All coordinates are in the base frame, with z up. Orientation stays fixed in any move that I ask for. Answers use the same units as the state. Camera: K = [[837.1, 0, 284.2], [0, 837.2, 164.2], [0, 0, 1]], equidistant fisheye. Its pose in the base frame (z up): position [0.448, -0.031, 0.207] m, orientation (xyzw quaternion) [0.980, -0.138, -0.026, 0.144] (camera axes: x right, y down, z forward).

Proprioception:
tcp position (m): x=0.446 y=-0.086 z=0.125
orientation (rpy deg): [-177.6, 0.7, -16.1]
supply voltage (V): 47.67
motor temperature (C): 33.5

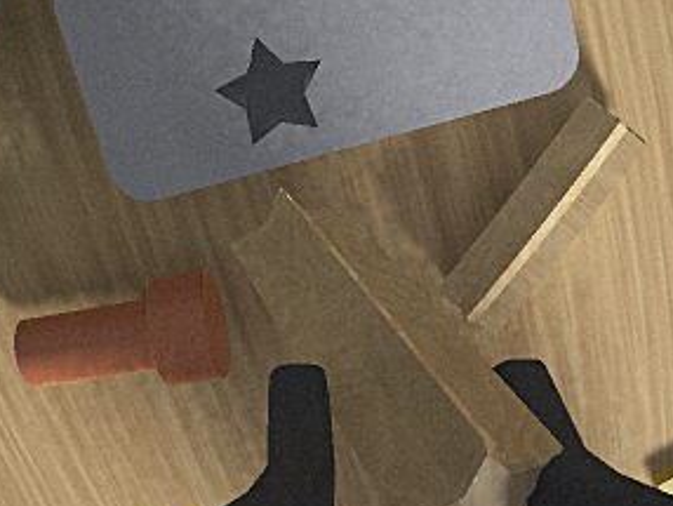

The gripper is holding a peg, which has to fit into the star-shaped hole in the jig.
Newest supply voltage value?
47.67 V
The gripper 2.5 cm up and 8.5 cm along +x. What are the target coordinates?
x=0.531 y=-0.086 z=0.150
